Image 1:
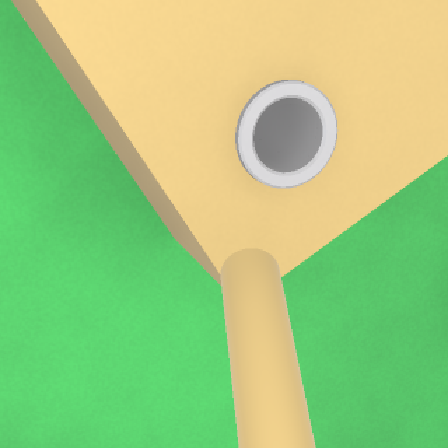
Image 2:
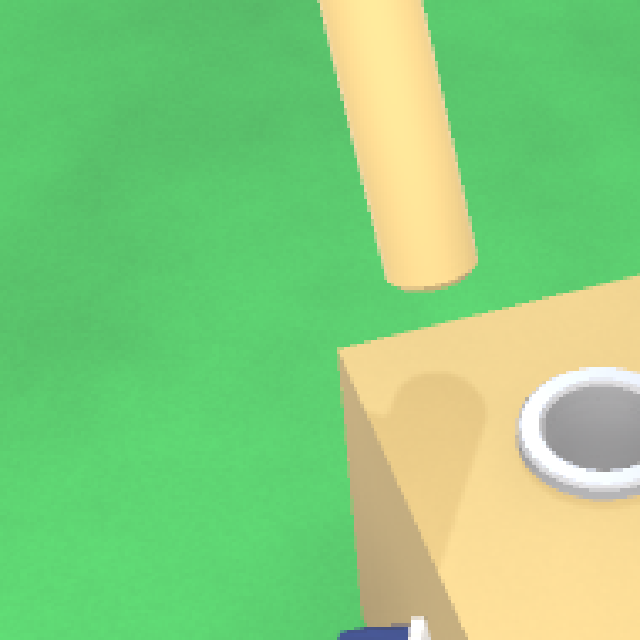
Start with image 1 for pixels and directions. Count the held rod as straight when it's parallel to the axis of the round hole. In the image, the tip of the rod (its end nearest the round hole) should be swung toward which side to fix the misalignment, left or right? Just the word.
left

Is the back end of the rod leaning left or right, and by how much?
Left, 14.0°

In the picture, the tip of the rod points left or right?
right

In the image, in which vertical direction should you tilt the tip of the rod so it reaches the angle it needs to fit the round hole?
Down

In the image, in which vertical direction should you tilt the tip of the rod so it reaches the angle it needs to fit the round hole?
Down

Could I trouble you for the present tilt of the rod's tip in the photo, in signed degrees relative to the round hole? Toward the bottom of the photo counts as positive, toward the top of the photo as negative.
-14.0°

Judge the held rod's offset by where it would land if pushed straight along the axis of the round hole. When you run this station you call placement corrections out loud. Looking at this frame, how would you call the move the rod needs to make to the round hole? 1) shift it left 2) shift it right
2

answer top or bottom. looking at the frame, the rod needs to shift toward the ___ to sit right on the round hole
top
